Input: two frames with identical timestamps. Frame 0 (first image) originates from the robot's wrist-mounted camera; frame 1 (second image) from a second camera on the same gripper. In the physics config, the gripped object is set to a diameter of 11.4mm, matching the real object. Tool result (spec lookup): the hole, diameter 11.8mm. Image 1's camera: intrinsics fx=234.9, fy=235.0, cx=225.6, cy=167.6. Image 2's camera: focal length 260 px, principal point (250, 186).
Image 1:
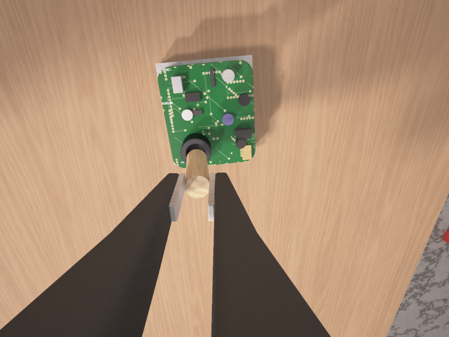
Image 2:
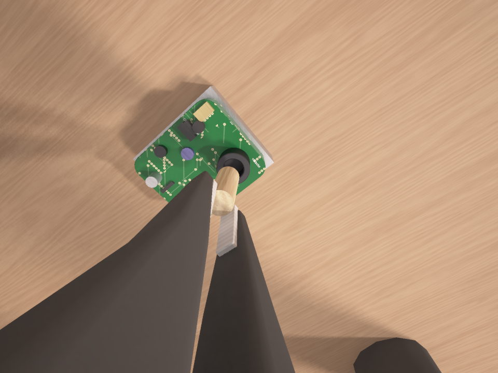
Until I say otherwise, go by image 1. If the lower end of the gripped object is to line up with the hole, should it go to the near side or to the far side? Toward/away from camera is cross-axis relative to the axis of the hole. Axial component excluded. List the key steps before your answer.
Image 1: tip at (196, 158), hole at (195, 153)
Image 2: tip at (228, 176), hole at (233, 169)
Let g be the gap along the axis, d the offset away from image 1's camera, and s the offset to the right in image 1
s ≈ 0.9 mm
In image 1 it looks 2.9 mm out along the axis: 0.36 g + 0.93 d - 0.01 s = 2.9
In image 2 it looks 4.3 mm out along the axis: 0.33 g - 0.58 d - 0.75 s = 4.3
Solving: g = 12.2 mm, d = -1.6 mm
Answer: far side
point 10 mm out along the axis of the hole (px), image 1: (195, 159)
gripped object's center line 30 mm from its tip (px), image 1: (197, 183)
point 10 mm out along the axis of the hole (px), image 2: (232, 175)
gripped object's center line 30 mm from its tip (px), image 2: (220, 199)
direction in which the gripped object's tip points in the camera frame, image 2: [0.02, -0.34, 0.94]
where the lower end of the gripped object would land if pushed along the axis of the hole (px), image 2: (229, 169)
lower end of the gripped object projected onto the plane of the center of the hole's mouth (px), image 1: (197, 151)
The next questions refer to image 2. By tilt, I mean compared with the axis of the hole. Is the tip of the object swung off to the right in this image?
Yes.
